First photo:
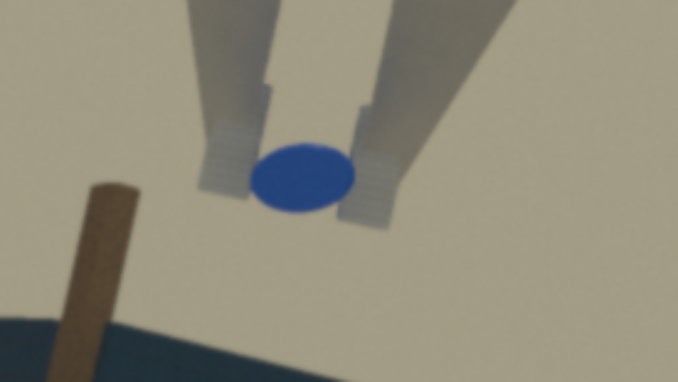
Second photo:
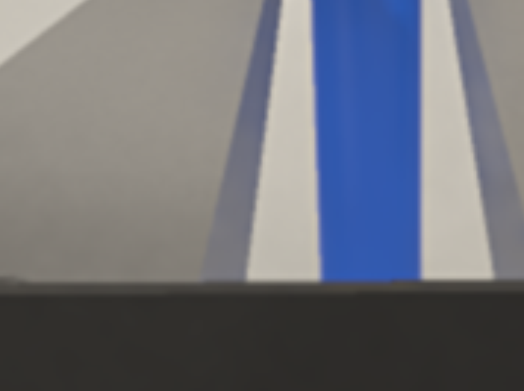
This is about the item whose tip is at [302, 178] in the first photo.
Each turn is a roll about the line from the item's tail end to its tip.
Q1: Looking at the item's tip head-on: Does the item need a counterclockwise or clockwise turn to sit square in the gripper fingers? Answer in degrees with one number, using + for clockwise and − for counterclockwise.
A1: 19.0

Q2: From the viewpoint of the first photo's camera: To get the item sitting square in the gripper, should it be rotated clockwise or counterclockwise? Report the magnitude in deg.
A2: 19.0° clockwise

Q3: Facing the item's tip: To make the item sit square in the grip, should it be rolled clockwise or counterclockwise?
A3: clockwise

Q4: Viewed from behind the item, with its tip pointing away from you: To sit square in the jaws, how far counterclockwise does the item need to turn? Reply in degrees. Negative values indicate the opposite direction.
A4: 19.0
